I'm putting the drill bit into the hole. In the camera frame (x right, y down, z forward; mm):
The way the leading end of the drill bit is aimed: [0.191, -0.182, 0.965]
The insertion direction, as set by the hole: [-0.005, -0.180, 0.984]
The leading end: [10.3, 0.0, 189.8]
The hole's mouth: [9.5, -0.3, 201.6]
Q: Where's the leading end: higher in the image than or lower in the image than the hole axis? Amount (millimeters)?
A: Higher, 1.9 mm

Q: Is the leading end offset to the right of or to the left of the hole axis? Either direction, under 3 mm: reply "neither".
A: neither

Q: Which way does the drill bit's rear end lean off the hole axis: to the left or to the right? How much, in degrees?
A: Left, 11°
